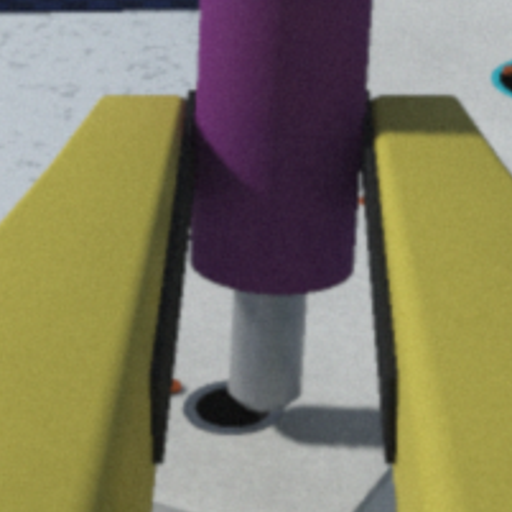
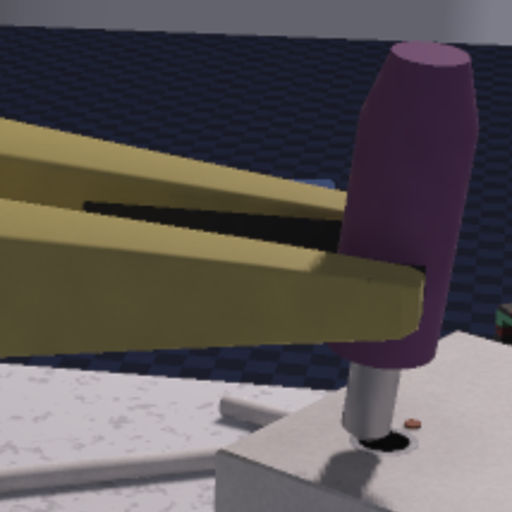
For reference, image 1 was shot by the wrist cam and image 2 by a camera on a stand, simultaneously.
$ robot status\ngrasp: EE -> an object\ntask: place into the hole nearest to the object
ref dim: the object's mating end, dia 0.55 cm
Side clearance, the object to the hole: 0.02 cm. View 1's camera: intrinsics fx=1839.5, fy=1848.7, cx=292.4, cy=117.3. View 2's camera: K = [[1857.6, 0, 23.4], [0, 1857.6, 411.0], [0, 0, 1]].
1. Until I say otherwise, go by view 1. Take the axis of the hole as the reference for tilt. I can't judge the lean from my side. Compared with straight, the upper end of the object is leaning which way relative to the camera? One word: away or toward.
away
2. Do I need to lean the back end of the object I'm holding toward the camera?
Yes.
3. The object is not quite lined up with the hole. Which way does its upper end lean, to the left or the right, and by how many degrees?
To the right, 3°
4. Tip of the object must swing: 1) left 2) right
2
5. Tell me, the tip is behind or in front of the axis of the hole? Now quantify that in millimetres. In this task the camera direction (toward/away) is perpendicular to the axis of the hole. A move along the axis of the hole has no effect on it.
2.0 mm in front
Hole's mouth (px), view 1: (233, 407)
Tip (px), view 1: (264, 399)
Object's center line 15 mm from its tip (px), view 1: (274, 211)
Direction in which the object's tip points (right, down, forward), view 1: [-0.06, 0.95, 0.30]
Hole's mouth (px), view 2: (383, 441)
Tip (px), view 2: (364, 432)
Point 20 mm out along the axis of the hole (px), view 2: (395, 273)
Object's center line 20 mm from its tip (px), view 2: (393, 268)
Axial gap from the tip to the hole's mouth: 1.9 mm
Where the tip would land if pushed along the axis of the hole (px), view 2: (363, 447)
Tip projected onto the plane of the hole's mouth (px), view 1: (264, 421)
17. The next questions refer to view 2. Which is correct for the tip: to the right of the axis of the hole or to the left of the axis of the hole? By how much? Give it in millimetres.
2.2 mm left
